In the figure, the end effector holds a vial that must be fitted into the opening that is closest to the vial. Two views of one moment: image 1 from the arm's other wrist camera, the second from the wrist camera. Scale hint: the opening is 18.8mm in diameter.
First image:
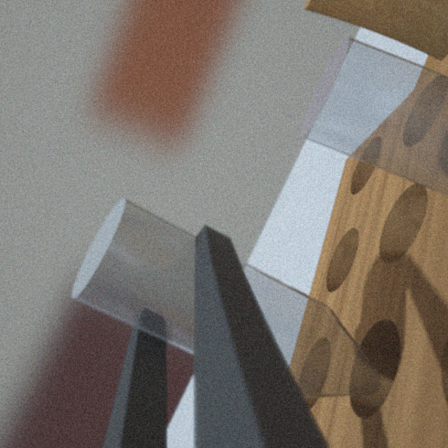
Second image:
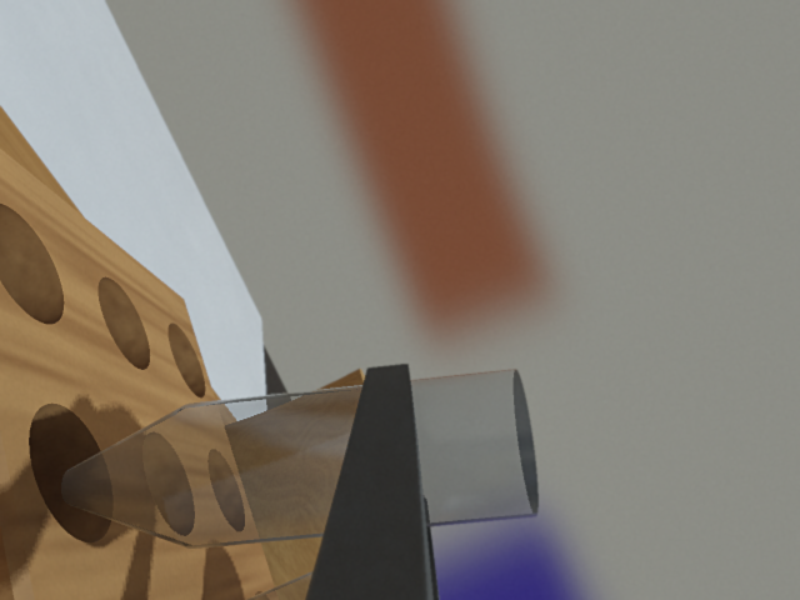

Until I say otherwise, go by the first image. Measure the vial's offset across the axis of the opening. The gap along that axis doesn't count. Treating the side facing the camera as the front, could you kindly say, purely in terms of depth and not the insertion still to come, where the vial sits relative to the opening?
In front of it
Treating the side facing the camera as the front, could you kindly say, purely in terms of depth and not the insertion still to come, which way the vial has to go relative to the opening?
Toward the back
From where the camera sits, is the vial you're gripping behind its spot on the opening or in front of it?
In front
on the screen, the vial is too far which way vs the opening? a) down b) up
a
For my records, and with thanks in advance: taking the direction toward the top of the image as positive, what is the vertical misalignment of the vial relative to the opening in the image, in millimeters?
-2.7 mm
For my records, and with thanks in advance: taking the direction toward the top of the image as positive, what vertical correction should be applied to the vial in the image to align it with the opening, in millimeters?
+2.7 mm
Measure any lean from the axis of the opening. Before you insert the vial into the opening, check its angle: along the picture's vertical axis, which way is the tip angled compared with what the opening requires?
Down
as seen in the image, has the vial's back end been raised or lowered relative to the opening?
it's been raised.
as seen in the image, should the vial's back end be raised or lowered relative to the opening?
it should be lowered.
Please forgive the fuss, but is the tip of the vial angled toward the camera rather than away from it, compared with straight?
No
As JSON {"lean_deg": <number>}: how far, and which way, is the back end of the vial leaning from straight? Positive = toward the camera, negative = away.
{"lean_deg": 17}
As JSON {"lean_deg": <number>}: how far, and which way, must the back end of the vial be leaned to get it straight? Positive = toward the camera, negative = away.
{"lean_deg": -17}
